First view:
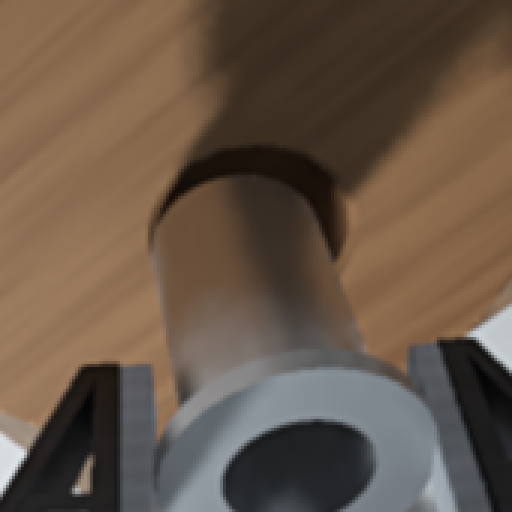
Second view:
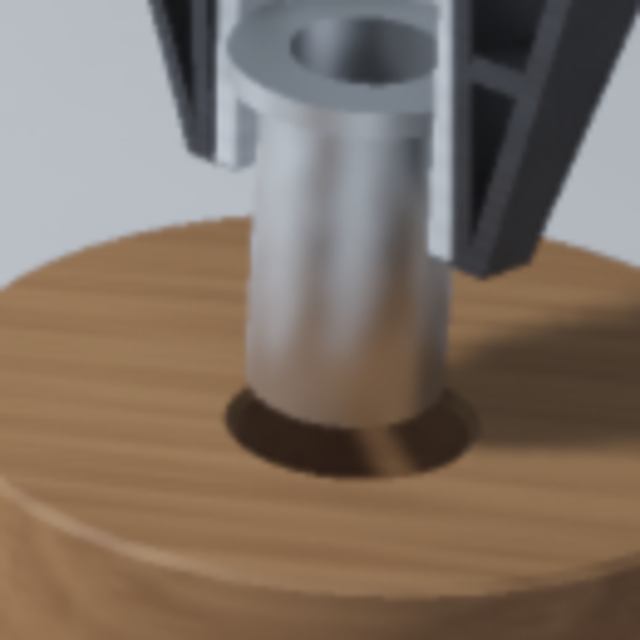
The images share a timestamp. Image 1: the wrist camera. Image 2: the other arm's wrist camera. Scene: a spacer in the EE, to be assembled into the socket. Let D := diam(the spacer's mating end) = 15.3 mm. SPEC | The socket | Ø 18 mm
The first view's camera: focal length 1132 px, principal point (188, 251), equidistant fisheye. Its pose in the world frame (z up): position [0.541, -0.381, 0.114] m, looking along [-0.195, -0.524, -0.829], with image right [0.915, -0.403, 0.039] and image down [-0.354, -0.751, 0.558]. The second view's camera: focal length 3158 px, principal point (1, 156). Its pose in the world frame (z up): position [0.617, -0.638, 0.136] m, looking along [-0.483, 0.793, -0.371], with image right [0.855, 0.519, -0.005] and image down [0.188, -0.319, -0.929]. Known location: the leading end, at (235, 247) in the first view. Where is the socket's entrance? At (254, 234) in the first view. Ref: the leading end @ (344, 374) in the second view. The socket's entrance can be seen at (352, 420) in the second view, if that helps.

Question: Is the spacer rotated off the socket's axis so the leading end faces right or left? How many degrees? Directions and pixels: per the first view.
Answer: Left, 5.0°

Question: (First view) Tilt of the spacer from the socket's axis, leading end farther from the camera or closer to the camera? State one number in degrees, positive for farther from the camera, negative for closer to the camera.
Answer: -3.5

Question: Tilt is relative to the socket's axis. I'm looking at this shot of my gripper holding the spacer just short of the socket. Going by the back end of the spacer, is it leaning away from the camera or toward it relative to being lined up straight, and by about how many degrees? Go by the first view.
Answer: Away from the camera, 3.5°

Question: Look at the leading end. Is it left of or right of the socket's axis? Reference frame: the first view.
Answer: Left

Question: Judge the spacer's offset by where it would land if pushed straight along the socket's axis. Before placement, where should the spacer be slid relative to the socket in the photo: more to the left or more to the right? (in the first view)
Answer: It should be slid more to the right.

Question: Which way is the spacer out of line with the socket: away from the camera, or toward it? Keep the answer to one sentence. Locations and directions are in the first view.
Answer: It is out of line toward the camera.
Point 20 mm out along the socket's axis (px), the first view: (275, 374)
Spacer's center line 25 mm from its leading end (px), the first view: (292, 448)
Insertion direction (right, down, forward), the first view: [-0.04, -0.56, 0.83]
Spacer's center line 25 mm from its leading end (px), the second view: (365, 84)
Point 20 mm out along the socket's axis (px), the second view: (361, 180)
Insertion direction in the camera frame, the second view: [0.01, 0.93, 0.37]
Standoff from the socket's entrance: 3.0 mm
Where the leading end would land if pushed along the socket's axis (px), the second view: (342, 409)
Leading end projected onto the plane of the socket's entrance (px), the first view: (233, 228)
